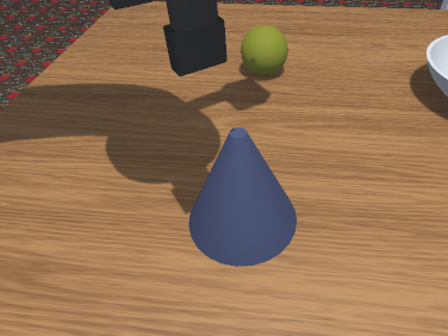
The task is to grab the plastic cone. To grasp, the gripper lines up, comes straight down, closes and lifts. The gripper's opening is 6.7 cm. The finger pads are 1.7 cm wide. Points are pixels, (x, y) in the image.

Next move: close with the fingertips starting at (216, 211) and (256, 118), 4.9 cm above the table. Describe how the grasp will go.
It's held firmly, and lifts cleanly.
